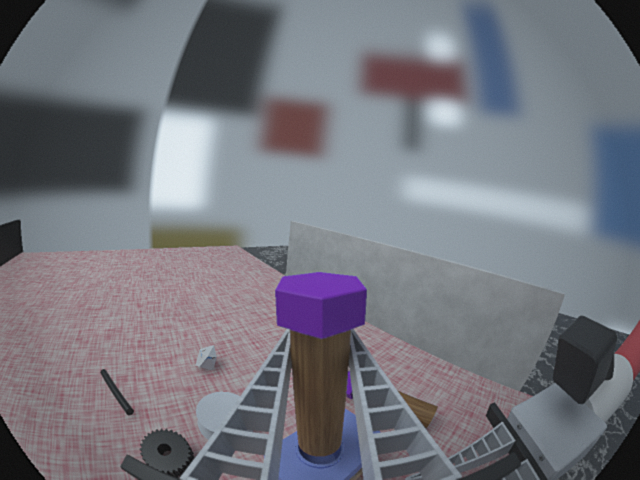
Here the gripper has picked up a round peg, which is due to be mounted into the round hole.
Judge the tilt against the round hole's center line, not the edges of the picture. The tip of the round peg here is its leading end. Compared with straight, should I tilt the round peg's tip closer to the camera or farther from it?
Farther from the camera.
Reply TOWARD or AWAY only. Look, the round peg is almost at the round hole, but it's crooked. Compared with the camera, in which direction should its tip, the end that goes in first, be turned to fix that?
AWAY
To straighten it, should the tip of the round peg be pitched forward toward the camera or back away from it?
The tip should be pitched back away from the camera.
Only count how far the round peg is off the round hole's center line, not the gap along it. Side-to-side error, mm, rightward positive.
-1 mm
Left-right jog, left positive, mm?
-1 mm
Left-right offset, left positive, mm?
1 mm
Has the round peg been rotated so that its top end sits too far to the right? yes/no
no
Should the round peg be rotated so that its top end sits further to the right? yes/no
yes
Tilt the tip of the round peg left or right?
Left
